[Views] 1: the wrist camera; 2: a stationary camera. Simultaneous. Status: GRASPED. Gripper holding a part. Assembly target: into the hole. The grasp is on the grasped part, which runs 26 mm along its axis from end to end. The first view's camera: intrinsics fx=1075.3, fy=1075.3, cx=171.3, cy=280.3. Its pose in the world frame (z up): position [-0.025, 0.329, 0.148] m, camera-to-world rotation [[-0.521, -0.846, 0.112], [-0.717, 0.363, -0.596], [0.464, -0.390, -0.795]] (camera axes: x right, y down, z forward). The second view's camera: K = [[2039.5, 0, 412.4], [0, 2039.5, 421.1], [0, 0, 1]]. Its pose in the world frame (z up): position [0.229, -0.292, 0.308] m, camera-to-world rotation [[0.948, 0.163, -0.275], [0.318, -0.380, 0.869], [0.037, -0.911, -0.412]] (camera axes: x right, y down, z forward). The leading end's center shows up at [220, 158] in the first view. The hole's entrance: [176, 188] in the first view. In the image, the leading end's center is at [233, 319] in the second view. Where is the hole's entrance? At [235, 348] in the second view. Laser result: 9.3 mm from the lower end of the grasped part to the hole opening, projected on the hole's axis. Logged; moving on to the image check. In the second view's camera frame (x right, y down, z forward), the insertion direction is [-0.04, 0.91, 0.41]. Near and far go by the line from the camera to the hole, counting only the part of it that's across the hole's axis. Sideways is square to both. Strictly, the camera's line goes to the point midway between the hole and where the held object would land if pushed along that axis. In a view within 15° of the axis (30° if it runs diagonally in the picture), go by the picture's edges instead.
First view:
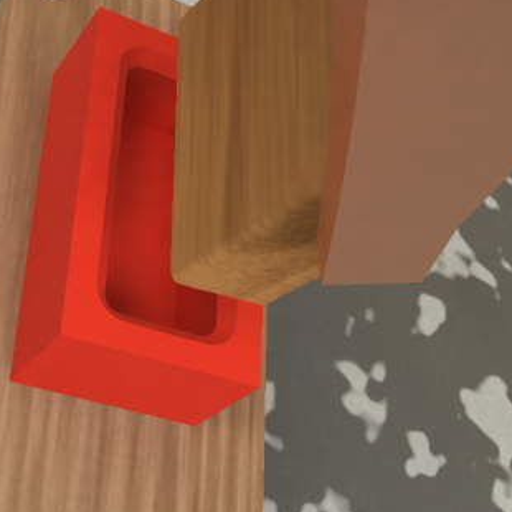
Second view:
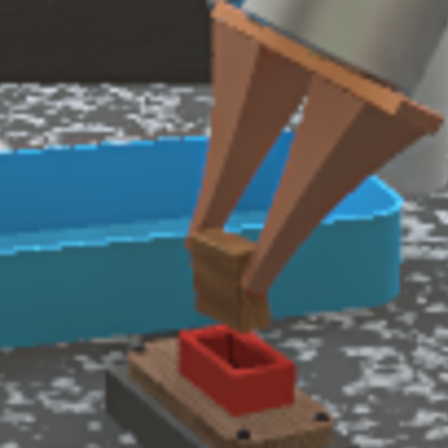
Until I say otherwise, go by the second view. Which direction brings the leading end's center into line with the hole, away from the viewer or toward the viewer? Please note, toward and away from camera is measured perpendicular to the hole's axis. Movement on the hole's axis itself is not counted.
toward

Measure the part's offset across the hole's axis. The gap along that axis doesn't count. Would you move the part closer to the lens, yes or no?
Yes

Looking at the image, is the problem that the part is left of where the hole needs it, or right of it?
It's left of it.

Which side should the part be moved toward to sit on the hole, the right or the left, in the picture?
right

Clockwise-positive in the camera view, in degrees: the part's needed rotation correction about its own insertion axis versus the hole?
4°

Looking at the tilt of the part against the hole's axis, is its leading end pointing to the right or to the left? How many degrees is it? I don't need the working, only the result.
right, 5 deg

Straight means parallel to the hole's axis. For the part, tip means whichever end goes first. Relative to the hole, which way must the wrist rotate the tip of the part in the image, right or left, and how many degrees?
Left, 5 degrees

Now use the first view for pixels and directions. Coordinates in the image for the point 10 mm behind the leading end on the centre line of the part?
[282, 112]

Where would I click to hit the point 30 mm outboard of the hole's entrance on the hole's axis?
[347, 21]

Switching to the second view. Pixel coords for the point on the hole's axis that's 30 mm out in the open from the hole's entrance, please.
[235, 258]

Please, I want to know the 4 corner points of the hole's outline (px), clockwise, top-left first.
[196, 335], [231, 329], [275, 361], [239, 368]

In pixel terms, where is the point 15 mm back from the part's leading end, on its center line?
[229, 274]

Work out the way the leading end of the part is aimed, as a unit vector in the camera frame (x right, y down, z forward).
[0.05, 0.92, 0.39]

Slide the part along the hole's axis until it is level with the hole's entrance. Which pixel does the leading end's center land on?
[233, 346]

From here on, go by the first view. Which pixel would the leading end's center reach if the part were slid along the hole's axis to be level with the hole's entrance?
[175, 201]

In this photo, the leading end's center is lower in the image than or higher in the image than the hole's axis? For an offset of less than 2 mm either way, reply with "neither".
neither

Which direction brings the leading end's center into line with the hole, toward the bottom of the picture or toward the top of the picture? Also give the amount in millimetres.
up, 1 mm
